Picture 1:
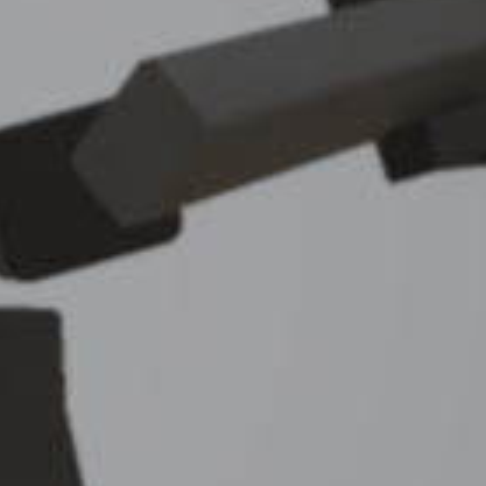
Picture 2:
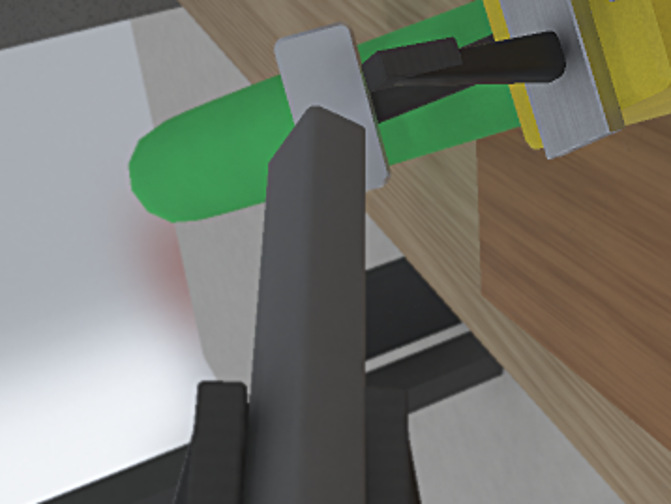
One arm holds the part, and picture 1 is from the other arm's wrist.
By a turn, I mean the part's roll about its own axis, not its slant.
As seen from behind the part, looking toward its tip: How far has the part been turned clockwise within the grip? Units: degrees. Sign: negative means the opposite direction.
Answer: 27
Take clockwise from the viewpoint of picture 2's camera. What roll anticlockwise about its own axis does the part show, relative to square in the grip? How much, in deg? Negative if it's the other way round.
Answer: -27
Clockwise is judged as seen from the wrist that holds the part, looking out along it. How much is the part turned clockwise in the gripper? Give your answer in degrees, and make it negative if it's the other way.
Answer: 27
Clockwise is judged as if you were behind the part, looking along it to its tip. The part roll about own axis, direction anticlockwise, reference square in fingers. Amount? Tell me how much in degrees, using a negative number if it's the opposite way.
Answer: -27
